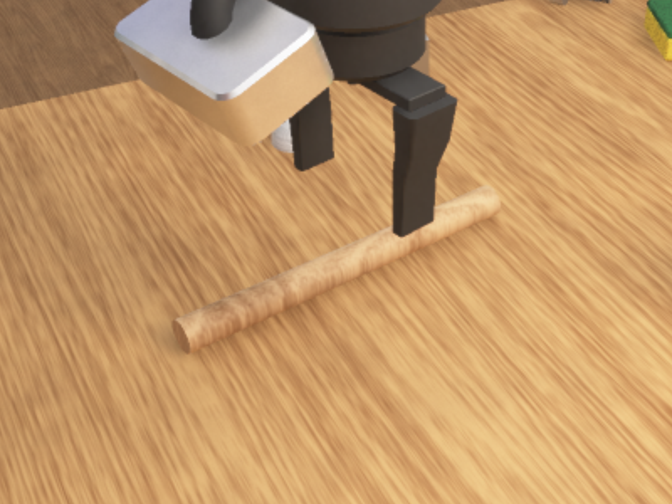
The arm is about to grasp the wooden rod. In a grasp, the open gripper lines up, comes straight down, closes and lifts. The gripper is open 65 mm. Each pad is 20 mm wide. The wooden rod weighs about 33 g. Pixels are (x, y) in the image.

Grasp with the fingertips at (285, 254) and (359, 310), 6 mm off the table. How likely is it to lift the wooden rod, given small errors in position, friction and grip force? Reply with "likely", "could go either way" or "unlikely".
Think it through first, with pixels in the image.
Way in: clear.
The fingers overlap it by 12 mm from their tips.
Width at the pads: 19 mm
Once gripped, the pads press on it head-on.
Weight: about 33 g
Center of mass: (349, 262), 20 mm horizontally from the middle of where it's gripped
The pads can hold that.
Answer: likely
